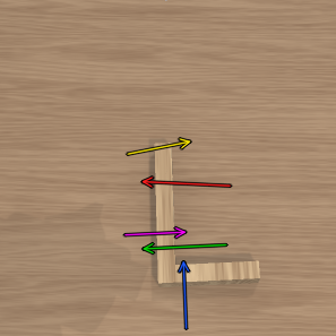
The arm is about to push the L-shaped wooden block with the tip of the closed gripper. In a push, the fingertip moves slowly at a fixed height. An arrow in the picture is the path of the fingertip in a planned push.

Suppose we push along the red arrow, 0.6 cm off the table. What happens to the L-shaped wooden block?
It slides, and turns counterclockwise by about 25° (seen from above).
